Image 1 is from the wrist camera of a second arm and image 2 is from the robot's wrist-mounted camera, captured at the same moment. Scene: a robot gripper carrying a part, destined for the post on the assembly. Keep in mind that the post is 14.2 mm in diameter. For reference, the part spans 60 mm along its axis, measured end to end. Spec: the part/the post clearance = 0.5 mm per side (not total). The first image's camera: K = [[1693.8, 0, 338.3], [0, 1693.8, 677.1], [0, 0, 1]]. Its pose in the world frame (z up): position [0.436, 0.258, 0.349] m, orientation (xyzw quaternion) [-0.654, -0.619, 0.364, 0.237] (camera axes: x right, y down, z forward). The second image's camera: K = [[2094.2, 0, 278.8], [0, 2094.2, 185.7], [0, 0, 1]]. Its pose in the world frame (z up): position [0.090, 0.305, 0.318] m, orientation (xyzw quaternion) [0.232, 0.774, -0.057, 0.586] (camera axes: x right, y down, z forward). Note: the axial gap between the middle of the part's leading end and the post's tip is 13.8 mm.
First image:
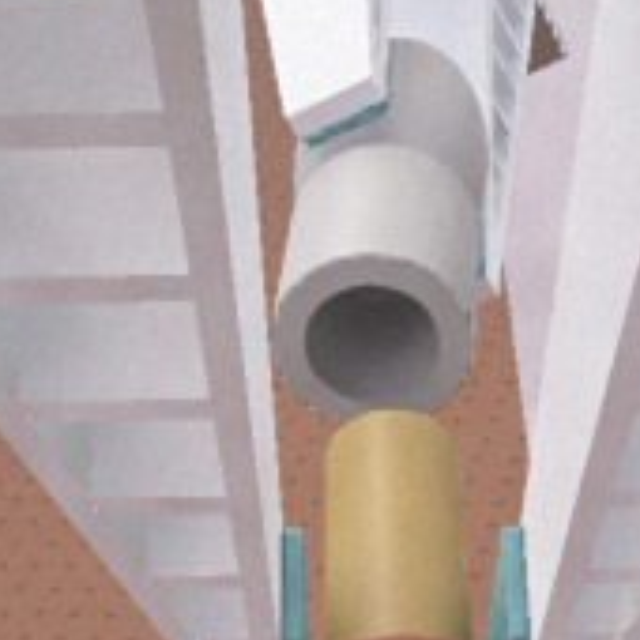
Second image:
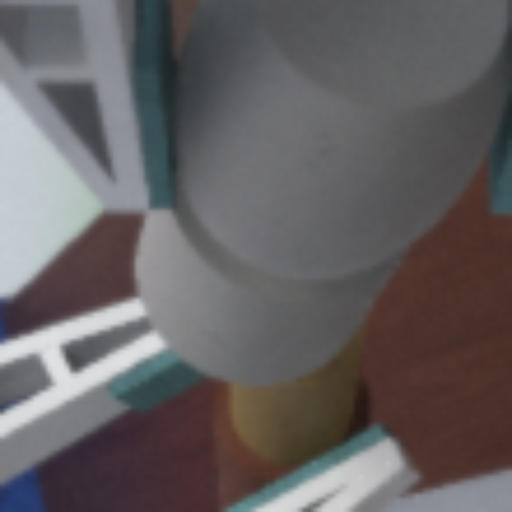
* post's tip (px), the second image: [295, 318]
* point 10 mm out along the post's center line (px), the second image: [297, 285]
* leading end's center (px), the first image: [372, 345]
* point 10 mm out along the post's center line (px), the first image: [389, 395]
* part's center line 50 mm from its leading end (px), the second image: [355, 50]
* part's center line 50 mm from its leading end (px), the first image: [395, 136]
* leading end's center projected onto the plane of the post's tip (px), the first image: [374, 432]
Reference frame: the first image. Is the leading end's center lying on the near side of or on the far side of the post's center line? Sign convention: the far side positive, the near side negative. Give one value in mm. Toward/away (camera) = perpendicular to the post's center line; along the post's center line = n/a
-4.0
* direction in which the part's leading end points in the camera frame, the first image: [-0.07, 0.69, -0.72]
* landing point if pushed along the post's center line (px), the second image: [253, 319]
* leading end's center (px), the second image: [252, 272]
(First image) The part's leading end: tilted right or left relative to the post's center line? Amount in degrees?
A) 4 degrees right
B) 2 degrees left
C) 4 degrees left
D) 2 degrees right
C
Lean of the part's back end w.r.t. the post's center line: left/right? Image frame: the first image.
right
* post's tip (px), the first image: [392, 459]
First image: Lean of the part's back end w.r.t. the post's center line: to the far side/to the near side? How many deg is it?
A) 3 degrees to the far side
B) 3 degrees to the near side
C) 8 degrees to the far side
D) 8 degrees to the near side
C
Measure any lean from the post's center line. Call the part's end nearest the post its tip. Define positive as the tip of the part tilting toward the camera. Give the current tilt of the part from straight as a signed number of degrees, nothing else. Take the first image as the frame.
8
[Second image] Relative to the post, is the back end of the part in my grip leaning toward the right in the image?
Yes
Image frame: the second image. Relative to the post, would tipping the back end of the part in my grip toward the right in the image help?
No
